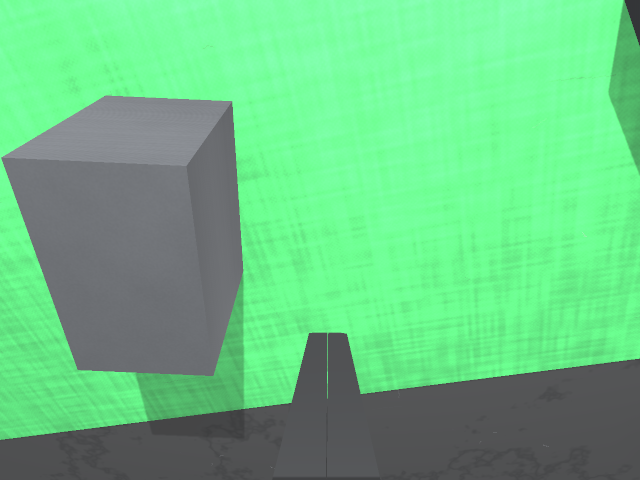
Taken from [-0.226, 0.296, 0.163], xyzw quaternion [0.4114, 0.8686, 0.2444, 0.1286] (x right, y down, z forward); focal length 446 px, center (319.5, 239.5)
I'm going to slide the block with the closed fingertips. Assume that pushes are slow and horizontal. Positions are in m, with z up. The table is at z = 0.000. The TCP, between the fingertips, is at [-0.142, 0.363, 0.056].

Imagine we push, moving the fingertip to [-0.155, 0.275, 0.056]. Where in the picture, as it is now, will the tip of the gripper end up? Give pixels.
[94, 153]

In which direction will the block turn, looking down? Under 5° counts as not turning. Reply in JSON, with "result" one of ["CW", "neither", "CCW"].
{"result": "CCW"}

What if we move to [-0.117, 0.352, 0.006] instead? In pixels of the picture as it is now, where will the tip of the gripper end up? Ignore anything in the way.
[273, 280]

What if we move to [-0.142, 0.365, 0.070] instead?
[331, 378]

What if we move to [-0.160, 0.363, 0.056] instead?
[364, 310]

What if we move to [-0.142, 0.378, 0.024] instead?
[357, 302]

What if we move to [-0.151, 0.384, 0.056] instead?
[392, 355]

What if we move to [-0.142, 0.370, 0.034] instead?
[342, 309]

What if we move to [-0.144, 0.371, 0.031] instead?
[346, 301]

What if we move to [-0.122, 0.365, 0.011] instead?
[302, 297]
